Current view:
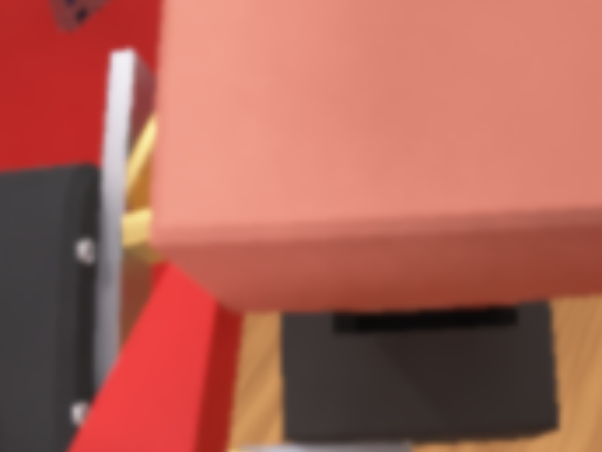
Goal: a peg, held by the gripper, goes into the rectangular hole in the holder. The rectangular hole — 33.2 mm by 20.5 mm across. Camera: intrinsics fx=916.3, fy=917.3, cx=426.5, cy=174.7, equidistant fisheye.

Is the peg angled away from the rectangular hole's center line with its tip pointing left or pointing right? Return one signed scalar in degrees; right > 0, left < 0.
0
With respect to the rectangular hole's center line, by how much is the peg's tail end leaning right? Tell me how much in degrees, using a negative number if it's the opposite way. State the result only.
0
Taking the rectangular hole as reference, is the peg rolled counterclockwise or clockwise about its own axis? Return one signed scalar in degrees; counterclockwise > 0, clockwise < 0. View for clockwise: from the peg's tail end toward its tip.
0
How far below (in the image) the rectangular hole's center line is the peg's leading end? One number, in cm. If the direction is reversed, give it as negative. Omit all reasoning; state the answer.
-0.18
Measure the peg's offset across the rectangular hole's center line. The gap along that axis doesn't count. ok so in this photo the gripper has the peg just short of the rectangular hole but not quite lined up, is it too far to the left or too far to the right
too far to the right
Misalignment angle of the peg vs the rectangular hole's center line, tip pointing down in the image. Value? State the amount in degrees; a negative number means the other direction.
0
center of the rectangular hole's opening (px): [422, 275]
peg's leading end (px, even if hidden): [432, 264]
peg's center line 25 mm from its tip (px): [430, 228]
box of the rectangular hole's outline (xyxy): [330, 215, 518, 335]
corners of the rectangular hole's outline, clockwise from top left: [330, 224], [510, 215], [518, 326], [333, 335]
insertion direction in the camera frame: [0.02, 0.32, 0.95]
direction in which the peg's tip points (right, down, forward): [0.02, 0.32, 0.95]
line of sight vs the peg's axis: 13 deg
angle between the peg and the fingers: 61 deg
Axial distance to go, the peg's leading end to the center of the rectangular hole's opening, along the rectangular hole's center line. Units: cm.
Hard to tell from nearly end-on: roughly 0.00 to 0.70 cm. A side view would help.
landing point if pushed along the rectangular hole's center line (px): [432, 265]
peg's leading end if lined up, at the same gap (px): [422, 274]
